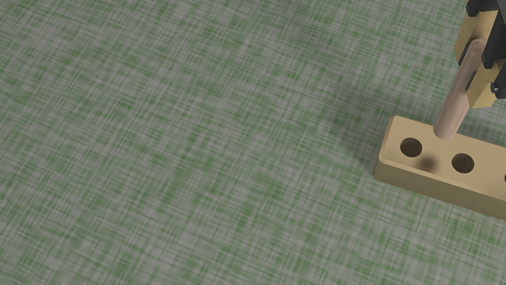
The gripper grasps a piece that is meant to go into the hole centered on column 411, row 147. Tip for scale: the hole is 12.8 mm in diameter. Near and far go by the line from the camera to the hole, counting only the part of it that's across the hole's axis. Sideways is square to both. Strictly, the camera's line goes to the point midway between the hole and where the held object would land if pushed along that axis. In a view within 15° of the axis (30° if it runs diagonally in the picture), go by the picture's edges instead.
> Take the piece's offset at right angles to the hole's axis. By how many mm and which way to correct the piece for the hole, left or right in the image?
13 mm left
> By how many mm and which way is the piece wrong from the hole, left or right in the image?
13 mm right
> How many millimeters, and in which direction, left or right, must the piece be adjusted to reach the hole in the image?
13 mm, left
